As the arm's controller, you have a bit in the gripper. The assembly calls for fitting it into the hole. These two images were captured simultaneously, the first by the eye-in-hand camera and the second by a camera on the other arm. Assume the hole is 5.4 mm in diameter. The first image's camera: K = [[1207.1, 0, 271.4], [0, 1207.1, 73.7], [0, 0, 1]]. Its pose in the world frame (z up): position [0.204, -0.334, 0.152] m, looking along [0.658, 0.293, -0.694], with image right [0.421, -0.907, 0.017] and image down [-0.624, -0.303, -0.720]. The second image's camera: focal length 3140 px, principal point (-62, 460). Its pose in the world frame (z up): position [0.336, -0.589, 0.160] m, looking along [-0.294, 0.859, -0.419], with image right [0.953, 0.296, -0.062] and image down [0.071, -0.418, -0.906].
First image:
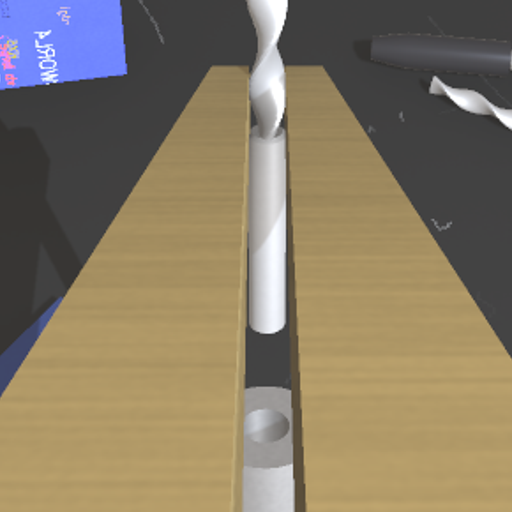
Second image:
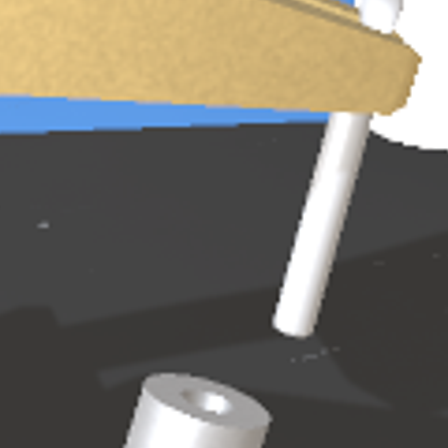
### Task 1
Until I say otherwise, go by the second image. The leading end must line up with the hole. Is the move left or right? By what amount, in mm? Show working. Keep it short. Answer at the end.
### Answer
Leading end at (291, 331), hole at (207, 400)
Gap along the axis ≈ 9.1 mm
Pushed straight in, it lands at (265, 413)
Its miss has a component of 59.1 px right
Scale that way ≈ 9.89 px/mm
Offset = 59.1 / 9.89 = 6.0 mm
Final answer: Left, 6.0 mm

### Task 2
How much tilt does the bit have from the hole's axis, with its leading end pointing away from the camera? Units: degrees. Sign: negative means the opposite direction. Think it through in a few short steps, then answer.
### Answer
Leading end at (291, 331)
30 mm back along its center line: (370, 46)
If it were straight, that would be at (382, 48)
The difference has a component of 1.0 px closer to the camera
At about 2.03 px/mm, that's 1.0 / 2.03 = 0.5 mm
Its tail end leans asin(0.5 / 30) = 1° that way, so its leading end points farther from the camera
Final answer: 1

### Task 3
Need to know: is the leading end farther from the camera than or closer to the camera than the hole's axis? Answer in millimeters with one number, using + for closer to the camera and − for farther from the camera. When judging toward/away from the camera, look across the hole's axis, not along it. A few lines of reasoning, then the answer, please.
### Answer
The second image: leading end at (291, 331), hole at (207, 400)
The first image: leading end at (267, 324), hole at (265, 425)
Let g be the gap along the axis, d the offset away from the second image's camera, and s the offset to the right in the second image
s ≈ 6.0 mm
In the second image it looks 9.2 mm out along the axis: 0.95 g + 0.31 d = 9.2
In the first image it looks 0.2 mm across the axis (right is positive): -0.94 d + 0.33 s = 0.2
Solving: g = 9.1 mm, d = 1.9 mm
Final answer: -1.9

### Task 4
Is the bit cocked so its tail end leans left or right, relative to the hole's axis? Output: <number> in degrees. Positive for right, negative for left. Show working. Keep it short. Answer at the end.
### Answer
Leading end at (291, 331)
30 mm back along its center line: (370, 46)
If it were straight, that would be at (382, 48)
The difference has a component of 11.9 px left
At about 10.33 px/mm, that's 11.9 / 10.33 = 1.2 mm
Its tail end leans asin(1.2 / 30) = 2° that way, so its leading end points right
Final answer: -2
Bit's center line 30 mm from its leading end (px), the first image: (267, 91)
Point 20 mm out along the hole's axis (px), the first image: (264, 276)
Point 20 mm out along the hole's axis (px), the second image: (264, 217)
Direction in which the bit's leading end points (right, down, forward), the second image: [-0.21, 0.91, 0.36]
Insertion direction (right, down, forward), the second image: [-0.25, 0.90, 0.35]
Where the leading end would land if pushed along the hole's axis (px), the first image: (267, 388)
